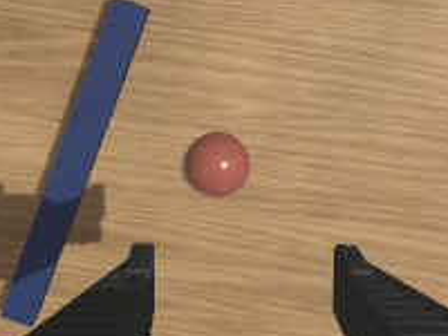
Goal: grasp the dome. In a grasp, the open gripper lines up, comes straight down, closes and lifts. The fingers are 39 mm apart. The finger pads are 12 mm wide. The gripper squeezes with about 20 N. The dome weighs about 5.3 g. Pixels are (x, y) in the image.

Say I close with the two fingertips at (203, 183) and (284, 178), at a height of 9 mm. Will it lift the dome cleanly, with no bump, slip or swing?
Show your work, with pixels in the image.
Way in: a finger hits the dome at (201, 172).
Answer: No.
